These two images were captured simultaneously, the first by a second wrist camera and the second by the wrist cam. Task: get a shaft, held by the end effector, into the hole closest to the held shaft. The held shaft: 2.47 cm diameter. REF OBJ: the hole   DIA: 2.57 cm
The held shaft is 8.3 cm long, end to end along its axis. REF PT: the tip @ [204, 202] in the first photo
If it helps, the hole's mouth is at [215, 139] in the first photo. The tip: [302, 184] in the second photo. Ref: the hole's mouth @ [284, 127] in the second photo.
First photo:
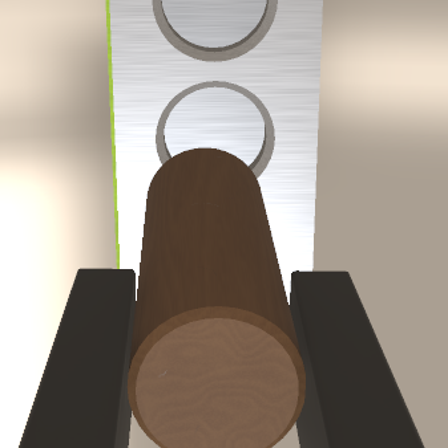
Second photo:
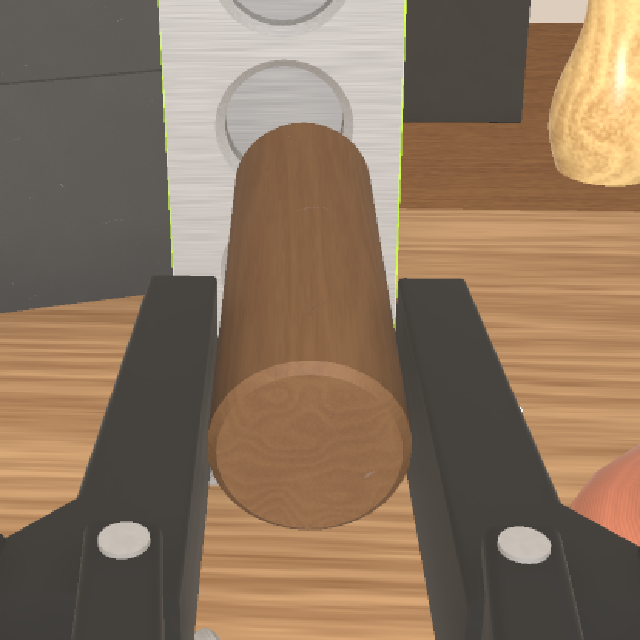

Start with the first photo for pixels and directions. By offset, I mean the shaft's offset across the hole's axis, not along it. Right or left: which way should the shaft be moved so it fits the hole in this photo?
right

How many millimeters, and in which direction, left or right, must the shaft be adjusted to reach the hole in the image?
3.5 mm, right

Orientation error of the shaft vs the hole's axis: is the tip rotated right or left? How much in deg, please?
0°

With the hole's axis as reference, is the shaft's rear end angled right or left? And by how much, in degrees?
0°

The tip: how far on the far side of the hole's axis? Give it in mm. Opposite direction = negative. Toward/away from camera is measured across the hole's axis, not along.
1.9

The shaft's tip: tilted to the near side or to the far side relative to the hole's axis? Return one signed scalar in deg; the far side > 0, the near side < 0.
2

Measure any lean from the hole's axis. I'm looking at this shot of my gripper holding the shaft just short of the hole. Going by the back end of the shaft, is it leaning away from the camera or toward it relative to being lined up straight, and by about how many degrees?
Toward the camera, 2°
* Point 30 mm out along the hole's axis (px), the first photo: [218, 178]
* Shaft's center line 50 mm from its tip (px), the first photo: [210, 295]
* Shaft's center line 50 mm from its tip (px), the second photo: [306, 318]
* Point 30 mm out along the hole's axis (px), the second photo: [284, 176]
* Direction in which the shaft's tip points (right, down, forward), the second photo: [0.02, -0.43, 0.90]
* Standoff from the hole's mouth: 39.7 mm
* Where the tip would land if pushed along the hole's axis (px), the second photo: [299, 117]
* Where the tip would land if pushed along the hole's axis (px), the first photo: [201, 147]

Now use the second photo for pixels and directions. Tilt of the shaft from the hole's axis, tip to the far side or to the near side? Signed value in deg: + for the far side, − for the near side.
-2

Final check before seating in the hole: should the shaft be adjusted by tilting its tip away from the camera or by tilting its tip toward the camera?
It should be adjusted by tilting its tip 2° away from the camera.
